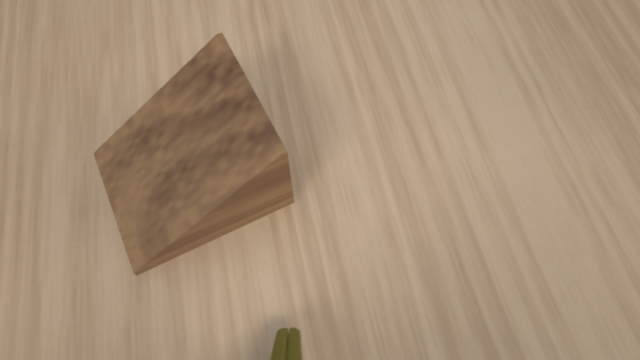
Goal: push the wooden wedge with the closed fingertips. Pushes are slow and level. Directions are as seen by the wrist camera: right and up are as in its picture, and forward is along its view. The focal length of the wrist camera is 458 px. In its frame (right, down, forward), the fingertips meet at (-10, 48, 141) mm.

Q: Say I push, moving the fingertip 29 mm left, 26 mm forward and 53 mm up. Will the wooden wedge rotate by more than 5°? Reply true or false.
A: false

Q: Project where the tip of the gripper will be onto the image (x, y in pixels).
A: (213, 164)

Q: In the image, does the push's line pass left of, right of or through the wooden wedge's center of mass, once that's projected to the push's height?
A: Through it

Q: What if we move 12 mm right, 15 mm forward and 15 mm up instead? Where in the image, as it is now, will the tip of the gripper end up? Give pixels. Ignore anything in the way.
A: (327, 276)
